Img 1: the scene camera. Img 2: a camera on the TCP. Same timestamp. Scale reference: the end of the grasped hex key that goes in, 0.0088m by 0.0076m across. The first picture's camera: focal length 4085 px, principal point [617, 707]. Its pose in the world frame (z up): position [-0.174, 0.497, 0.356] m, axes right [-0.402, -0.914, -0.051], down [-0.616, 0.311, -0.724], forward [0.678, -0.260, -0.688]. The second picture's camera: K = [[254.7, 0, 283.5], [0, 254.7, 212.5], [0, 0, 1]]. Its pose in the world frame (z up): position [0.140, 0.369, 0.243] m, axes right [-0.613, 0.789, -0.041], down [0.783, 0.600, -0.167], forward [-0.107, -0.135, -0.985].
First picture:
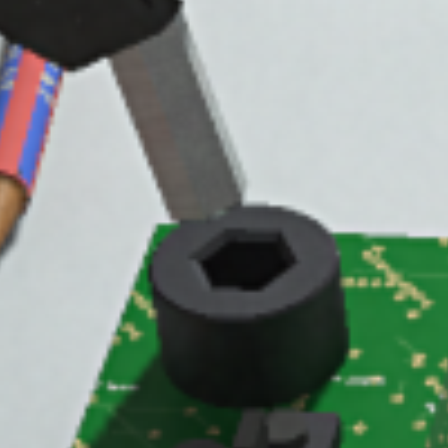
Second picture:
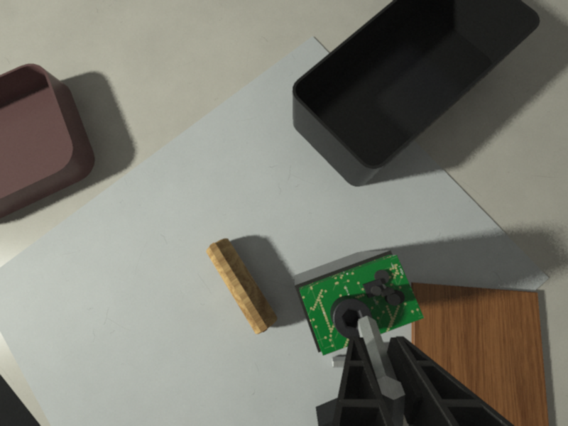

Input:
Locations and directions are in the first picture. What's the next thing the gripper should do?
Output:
Tilt the grasped hex key's back end 12° right and 17° to the near side, pivoting on its tip. Twist it 20° counterclockwise, as seen from its back end. Move the grasped hex key 2.4 mm right and 3.4 mm to the far side. Then push it straight in.
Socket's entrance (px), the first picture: [243, 259]
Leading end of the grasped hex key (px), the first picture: [211, 207]
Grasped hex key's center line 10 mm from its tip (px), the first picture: [176, 115]
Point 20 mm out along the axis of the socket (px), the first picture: [219, 95]
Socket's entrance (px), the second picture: [352, 319]
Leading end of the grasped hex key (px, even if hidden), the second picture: [366, 323]
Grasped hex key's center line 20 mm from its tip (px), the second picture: [375, 355]
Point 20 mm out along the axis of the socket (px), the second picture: [363, 330]
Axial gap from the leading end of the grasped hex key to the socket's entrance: 9.4 mm
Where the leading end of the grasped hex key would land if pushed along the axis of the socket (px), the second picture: [361, 318]
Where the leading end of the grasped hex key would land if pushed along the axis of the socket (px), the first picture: [222, 283]
